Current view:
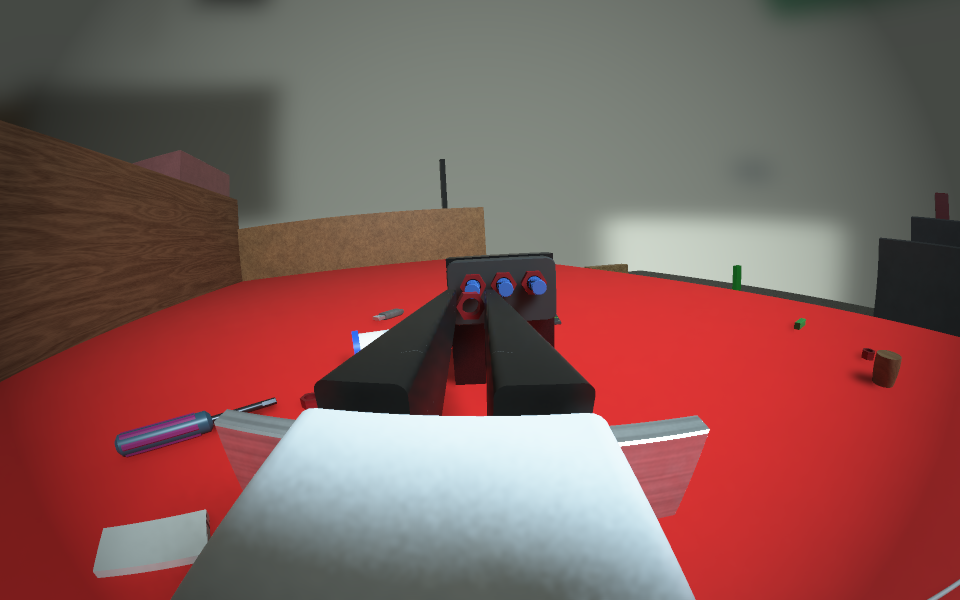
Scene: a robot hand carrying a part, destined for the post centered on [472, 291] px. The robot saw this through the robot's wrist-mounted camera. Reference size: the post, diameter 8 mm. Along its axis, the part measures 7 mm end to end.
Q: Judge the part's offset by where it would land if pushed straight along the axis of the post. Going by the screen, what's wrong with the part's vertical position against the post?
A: It's low
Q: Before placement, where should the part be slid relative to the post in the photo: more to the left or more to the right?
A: It should be slid more to the right.
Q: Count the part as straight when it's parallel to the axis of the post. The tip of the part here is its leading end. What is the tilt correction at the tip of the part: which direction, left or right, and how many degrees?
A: Right, 10°
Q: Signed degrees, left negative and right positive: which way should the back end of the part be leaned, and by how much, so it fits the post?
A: -10°
